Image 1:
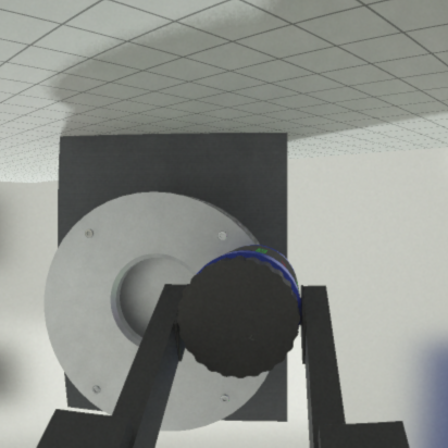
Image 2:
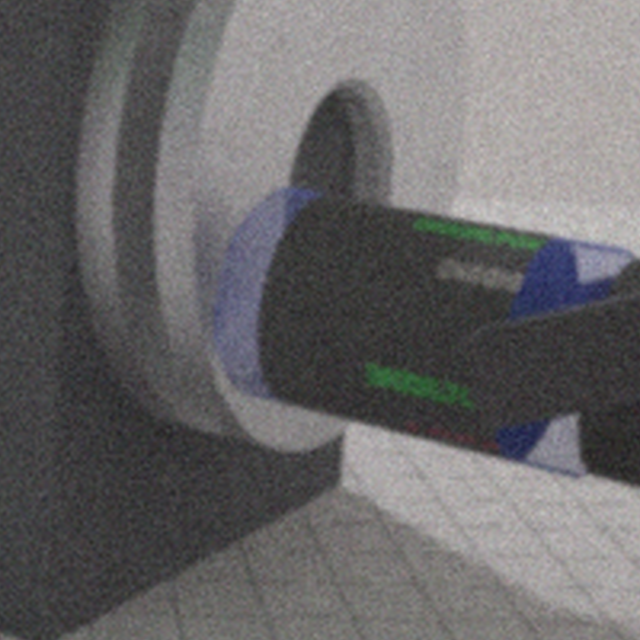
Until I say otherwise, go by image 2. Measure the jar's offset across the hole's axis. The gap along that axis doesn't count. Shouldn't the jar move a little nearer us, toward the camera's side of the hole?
No
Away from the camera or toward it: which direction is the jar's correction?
Away from the camera.
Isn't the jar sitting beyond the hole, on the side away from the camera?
No
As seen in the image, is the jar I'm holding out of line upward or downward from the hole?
downward
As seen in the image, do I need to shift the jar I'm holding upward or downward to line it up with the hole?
upward
